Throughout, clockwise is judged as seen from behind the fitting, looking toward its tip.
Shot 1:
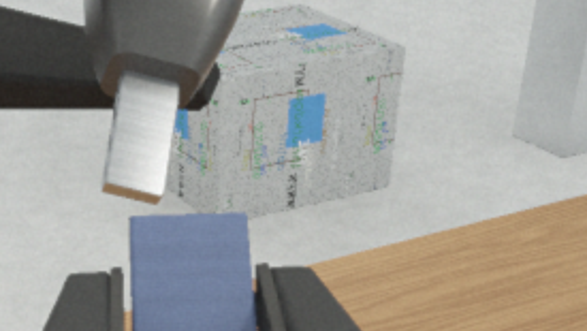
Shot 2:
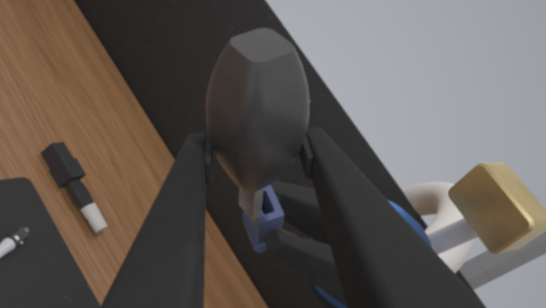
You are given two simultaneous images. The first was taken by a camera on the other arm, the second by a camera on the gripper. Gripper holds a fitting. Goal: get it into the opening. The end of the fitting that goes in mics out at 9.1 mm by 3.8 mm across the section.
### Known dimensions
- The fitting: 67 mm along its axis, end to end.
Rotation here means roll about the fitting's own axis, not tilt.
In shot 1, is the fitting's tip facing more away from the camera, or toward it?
toward

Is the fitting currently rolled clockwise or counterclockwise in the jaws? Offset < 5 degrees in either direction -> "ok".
counterclockwise

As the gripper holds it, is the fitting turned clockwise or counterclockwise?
counterclockwise

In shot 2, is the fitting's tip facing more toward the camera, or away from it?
away
